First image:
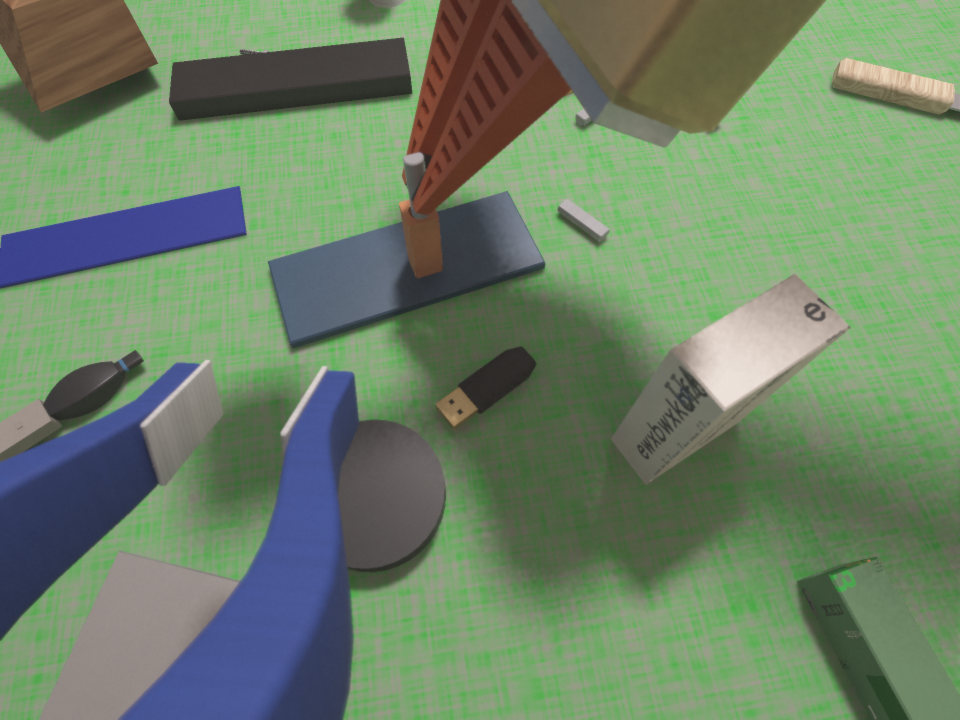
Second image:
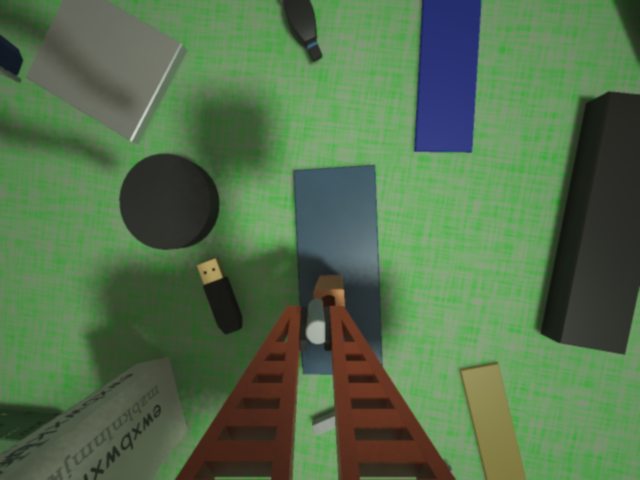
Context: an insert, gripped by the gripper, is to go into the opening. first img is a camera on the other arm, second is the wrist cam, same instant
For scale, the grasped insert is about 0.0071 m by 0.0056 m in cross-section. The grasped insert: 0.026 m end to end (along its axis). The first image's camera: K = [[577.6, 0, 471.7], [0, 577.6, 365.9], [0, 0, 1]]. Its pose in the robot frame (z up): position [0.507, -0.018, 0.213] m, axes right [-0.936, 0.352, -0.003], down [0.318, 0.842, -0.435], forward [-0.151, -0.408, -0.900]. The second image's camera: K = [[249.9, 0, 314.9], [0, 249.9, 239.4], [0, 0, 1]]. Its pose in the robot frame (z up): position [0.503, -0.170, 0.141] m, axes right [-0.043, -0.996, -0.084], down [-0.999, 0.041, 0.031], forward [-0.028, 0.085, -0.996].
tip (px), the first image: (421, 212)
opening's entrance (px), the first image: (418, 210)
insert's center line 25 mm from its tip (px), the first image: (413, 158)
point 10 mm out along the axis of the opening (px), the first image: (416, 191)
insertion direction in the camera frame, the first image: [0.00, 0.44, 0.90]
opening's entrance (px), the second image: (329, 304)
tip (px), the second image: (317, 307)
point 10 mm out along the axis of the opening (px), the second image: (328, 312)
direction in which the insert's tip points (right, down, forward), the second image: [0.00, -0.03, 1.00]
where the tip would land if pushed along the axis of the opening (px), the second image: (317, 304)
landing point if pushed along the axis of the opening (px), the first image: (422, 218)
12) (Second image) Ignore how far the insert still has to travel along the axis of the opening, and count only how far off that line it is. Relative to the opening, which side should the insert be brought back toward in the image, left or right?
Right
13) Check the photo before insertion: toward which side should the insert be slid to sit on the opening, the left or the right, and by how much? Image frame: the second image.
The right, 4.5 mm
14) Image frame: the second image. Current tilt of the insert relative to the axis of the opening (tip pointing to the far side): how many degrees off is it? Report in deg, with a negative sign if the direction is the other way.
+1
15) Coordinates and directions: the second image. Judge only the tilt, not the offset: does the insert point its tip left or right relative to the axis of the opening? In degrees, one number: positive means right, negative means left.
-5
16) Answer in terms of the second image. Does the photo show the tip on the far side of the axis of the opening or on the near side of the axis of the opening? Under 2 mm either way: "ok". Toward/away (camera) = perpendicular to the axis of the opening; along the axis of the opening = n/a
ok
